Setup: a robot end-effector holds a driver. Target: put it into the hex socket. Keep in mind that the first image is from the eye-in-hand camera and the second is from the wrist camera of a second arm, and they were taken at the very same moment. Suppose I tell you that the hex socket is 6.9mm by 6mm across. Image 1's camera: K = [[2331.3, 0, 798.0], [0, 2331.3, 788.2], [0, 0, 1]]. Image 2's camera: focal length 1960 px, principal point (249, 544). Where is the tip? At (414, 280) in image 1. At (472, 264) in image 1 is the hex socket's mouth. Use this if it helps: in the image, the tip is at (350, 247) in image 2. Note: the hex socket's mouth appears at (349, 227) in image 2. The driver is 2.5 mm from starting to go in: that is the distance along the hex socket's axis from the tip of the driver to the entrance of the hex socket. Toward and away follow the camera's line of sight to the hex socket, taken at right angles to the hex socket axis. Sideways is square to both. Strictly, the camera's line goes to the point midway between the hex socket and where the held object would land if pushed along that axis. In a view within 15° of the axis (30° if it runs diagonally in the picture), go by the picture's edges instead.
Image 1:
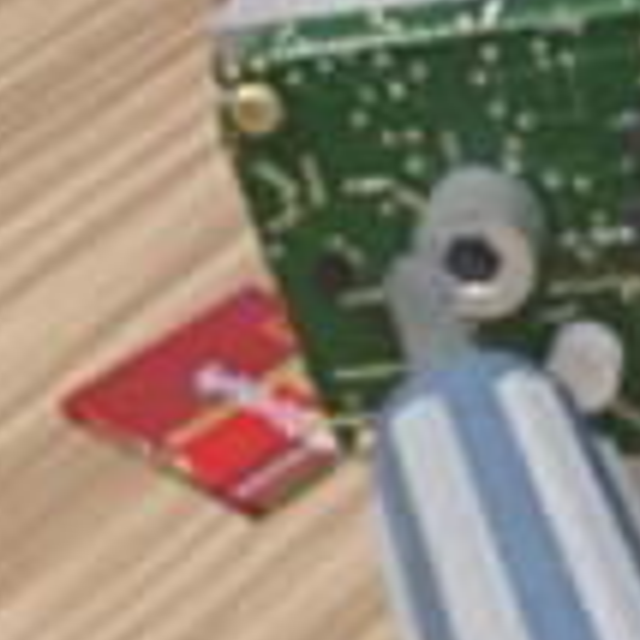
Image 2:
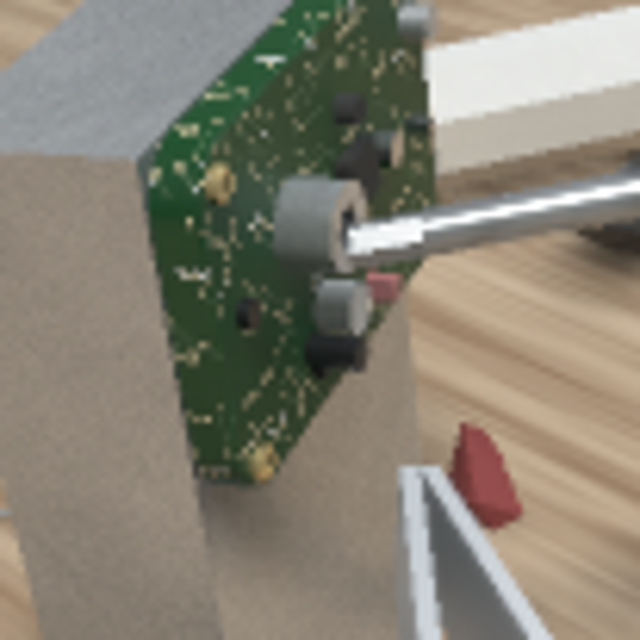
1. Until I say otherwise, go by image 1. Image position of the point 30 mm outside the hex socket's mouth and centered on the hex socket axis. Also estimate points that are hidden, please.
(417, 426)
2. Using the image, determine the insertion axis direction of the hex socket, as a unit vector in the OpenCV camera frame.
[0.07, -0.68, 0.73]
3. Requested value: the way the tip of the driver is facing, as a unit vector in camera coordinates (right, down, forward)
[-0.27, -0.54, 0.80]
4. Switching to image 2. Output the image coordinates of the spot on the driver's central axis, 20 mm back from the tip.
(496, 220)
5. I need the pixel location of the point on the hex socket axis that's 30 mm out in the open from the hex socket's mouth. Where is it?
(558, 244)
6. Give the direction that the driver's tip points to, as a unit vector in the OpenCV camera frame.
[-0.97, 0.15, 0.18]
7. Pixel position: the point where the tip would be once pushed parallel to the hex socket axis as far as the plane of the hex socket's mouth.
(333, 245)
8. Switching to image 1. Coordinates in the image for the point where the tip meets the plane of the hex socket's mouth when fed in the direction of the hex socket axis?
(419, 267)
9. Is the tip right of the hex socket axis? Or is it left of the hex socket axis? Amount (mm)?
5 mm left
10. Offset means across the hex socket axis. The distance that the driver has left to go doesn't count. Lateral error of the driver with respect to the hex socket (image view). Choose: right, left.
Left
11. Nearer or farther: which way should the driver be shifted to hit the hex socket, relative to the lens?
Nearer
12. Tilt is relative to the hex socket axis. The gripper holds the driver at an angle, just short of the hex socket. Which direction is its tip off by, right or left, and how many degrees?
Left, 15 degrees
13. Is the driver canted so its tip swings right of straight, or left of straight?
Left
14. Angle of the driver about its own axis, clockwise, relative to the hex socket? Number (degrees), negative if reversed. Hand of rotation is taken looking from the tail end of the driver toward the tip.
10
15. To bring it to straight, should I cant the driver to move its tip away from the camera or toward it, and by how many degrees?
Tip toward the camera, 16°
